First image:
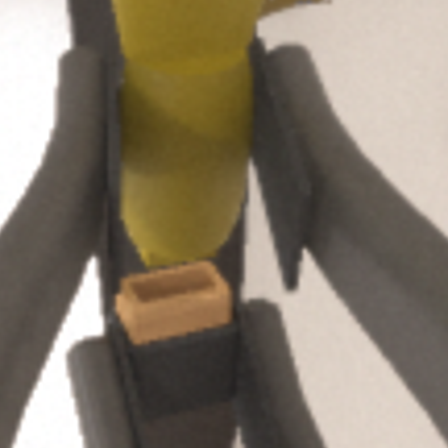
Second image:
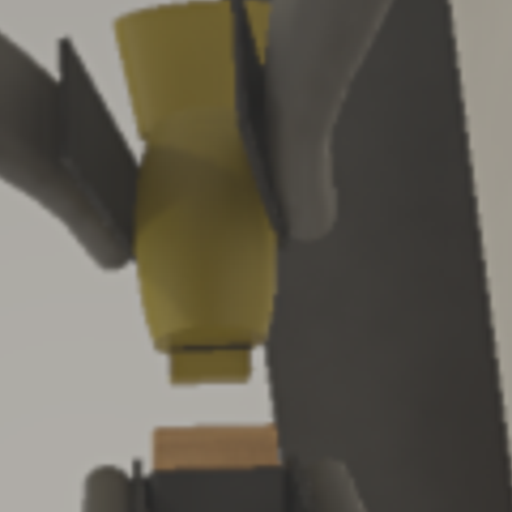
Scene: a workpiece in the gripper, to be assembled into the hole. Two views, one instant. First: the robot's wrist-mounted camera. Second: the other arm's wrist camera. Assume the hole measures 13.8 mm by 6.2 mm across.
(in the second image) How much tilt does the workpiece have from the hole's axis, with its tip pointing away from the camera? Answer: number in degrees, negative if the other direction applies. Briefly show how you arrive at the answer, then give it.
Tip at (210, 380)
50 mm back along its center line: (198, 65)
If it were straight, that would be at (195, 90)
The difference has a component of 27.5 px nearer to the camera
At about 4.5 px/mm, that's 27.5 / 4.5 = 6.1 mm
Its tail end leans asin(6.1 / 50) = 7° that way, so its tip points further from the camera
Final answer: 7
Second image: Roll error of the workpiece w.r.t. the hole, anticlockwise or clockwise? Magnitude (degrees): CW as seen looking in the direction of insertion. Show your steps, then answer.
Across its tip, its midline runs from (171, 382) to (249, 378)
Matched to the hole, that would run from (171, 381) to (249, 379)
So it's rolled about 2° clockwise
Final answer: Clockwise, 2°
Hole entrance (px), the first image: (172, 284)
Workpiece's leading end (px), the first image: (177, 254)
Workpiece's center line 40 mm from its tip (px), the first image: (188, 40)
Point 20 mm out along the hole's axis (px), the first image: (172, 184)
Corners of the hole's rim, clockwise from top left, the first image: (128, 282), (203, 266), (217, 286), (140, 303)
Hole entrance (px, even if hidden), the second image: (211, 436)
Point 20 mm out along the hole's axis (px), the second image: (205, 313)
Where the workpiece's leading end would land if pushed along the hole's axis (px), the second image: (212, 430)
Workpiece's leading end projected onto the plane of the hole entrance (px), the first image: (177, 292)
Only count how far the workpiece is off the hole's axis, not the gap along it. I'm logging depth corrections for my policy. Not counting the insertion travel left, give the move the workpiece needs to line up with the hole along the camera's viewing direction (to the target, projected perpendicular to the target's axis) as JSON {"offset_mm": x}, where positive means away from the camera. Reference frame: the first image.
{"offset_mm": 2.3}
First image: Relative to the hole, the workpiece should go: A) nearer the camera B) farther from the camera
B
